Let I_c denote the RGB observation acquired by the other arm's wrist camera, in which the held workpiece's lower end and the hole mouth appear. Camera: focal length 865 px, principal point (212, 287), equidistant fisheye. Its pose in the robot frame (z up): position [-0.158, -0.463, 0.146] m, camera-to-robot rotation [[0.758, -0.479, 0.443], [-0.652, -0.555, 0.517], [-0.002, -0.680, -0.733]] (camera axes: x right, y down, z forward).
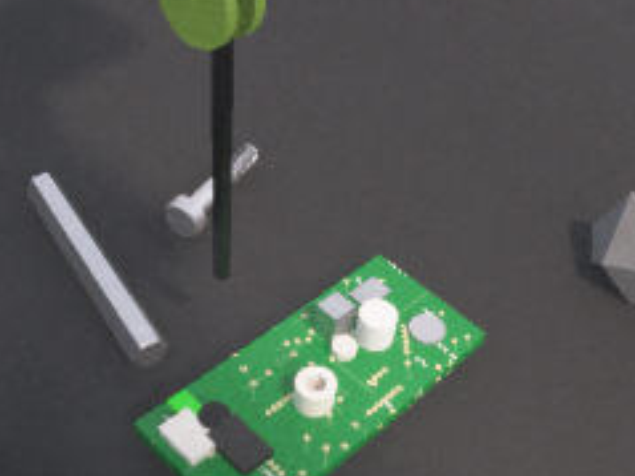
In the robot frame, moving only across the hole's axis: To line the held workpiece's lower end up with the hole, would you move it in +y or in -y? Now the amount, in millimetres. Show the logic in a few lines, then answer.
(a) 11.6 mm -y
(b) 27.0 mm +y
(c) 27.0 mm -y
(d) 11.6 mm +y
Move right ≈ 19.4 mm, along [0.69, -0.72, 0.00]
Move away from the camera ≈ -18.9 mm, along [0.72, 0.69, 0.00]
y: 19.4 × -0.72 + -18.9 × 0.69 = -27.0 mm
So: c

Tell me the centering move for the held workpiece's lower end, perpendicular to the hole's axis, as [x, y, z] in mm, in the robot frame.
[-0.2, -27.1, 0.0]

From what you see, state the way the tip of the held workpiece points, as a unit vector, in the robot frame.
[0.00, 0.00, -1.00]

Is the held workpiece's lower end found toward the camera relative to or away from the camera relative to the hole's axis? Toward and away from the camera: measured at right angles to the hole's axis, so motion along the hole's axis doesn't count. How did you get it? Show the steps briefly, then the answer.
Tip at (221, 274), hole at (316, 382)
Gap along the axis ≈ 7.4 mm
Pushed straight in, it lands at (221, 300)
Its miss has a component of 75.8 px away from the camera
Scale that way ≈ 4.01 px/mm
Offset = 75.8 / 4.01 = 18.9 mm
So: away

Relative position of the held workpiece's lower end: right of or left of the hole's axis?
left

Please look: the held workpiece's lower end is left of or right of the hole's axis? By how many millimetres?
left, 19.4 mm

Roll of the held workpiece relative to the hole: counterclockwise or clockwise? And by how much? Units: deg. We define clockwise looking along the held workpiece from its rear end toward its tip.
Hard to tell from this view: probably between 22 degrees clockwise and 17 degrees counterclockwise. A closer look or another angle would help.
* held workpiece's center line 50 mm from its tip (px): (222, 52)
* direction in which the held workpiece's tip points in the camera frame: [0.00, 0.68, 0.73]
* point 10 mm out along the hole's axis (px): (321, 349)
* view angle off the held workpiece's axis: 44 degrees
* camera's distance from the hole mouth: 16.1 cm
